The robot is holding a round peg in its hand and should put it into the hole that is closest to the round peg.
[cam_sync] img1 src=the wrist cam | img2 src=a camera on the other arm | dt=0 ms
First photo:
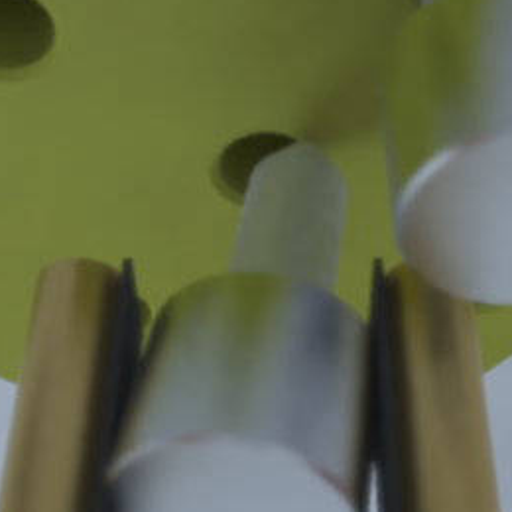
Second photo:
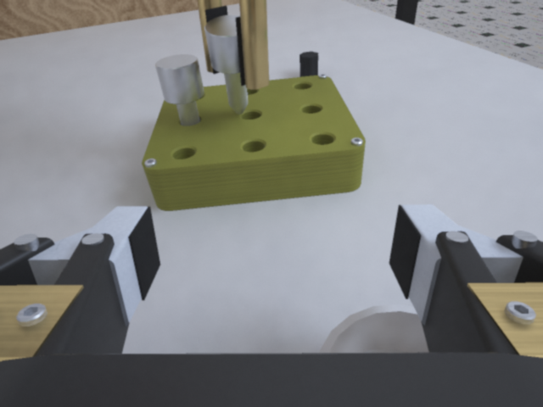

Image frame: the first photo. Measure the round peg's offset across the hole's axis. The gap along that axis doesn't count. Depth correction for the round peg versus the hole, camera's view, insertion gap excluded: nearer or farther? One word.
farther
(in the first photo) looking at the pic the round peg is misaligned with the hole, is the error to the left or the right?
to the right
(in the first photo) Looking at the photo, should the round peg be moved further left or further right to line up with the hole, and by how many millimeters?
Further left, 5 mm
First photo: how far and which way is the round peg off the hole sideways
5 mm right
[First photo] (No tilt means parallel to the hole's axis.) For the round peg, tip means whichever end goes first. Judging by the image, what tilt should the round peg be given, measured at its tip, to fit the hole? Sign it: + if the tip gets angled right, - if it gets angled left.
-9°
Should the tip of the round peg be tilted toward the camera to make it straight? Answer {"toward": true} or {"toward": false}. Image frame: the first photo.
{"toward": true}
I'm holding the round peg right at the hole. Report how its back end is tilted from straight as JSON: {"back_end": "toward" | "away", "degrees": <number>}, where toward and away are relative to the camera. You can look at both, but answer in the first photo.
{"back_end": "toward", "degrees": 7}
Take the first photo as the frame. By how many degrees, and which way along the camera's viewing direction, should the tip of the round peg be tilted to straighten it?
7° toward the camera
